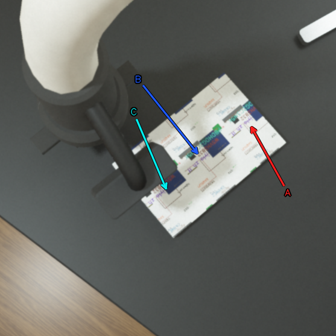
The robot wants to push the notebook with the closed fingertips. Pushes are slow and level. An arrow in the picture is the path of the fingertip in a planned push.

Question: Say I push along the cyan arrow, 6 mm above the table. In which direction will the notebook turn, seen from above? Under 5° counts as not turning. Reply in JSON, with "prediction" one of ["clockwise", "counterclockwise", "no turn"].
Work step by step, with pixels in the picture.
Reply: The push goes from (136, 119) to (166, 188).
In the picture, it goes mostly down.
The center of mass is at (198, 154).
The push's line passes left of the center of mass.
Pushing down, left of the center of mass, turns it counterclockwise.
Answer: {"prediction": "counterclockwise"}
